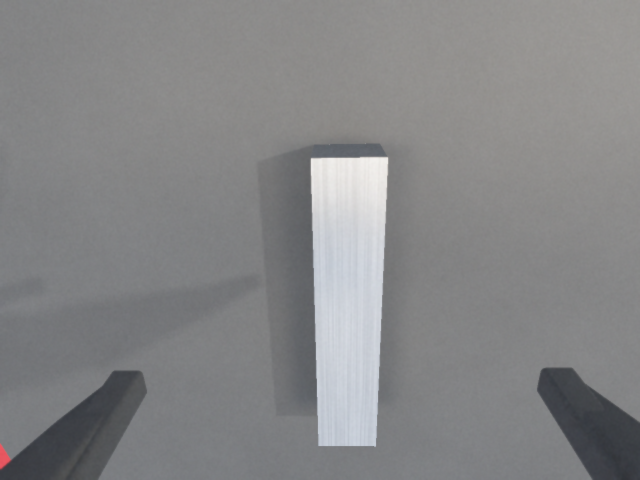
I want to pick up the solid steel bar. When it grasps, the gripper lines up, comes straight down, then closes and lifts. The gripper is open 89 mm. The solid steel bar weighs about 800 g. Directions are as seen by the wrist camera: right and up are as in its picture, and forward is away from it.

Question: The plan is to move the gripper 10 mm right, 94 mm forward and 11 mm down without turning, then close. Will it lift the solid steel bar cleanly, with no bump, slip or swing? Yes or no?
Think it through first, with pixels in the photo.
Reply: Open fingertips: (251, 336) and (451, 334)
Their height above the table: 16 mm
Way in: clear.
The fingers overlap it by 12 mm from their tips.
Width at the pads: 26 mm
Once gripped, the pads press on it head-on.
Weight: about 800 g
Center of mass: (347, 305), 14 mm horizontally from the middle of where it's gripped
The pads can hold that.
Answer: Yes

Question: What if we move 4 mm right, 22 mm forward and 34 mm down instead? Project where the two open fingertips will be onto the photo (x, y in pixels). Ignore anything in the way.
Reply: (192, 473) and (511, 474)

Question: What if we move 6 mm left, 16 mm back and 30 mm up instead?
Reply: (83, 253) and (552, 245)
